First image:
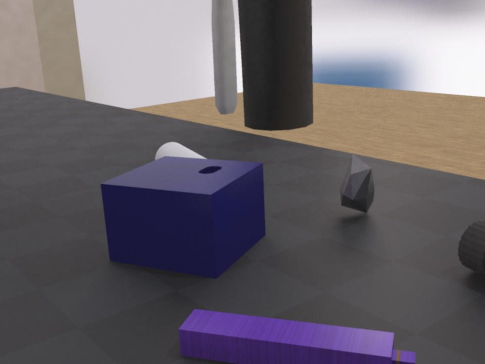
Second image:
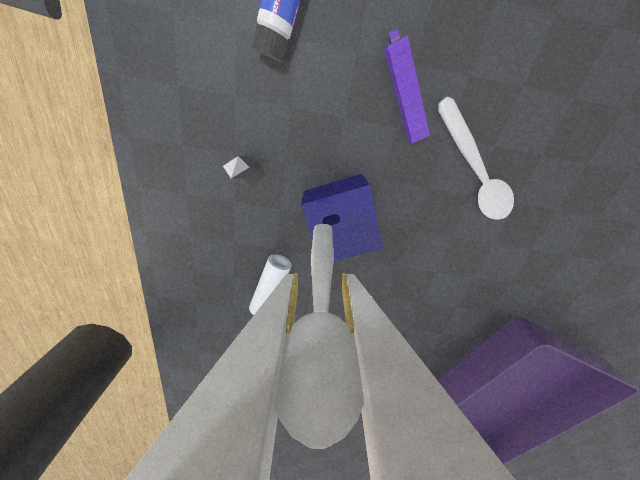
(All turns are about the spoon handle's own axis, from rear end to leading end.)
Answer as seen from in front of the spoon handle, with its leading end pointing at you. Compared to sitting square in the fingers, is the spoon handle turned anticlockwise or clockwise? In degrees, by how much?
0°
